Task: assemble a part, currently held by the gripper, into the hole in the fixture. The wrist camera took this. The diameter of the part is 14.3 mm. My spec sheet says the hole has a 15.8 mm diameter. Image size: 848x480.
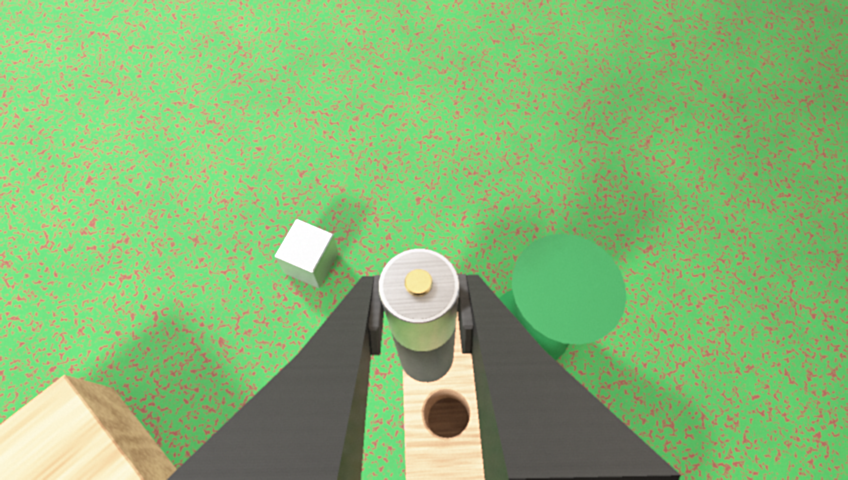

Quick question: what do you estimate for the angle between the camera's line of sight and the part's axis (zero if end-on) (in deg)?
14°
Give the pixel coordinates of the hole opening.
(446, 412)
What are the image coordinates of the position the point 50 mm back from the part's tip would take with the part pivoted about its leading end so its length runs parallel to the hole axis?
(409, 302)
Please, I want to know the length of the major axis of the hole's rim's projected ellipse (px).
50 px
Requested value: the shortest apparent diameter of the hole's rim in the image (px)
47 px
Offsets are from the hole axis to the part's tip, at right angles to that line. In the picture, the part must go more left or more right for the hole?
More right
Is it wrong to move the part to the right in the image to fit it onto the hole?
No
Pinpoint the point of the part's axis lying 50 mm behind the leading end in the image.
(418, 284)
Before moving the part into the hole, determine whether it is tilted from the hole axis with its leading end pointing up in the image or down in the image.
down
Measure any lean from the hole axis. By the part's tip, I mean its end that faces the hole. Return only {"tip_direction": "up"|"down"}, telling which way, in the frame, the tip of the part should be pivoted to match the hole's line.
{"tip_direction": "up"}
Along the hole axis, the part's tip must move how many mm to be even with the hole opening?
Hard to tell when looking along the axis: about 29 to 48 mm. A look from the side would settle it.
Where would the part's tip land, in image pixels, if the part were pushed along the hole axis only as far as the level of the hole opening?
(434, 380)
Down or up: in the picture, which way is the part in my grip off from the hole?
up
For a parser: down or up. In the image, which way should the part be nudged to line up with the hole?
down
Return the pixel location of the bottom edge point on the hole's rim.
(447, 438)
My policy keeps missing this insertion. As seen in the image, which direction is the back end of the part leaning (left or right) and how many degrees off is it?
Right, 2 degrees
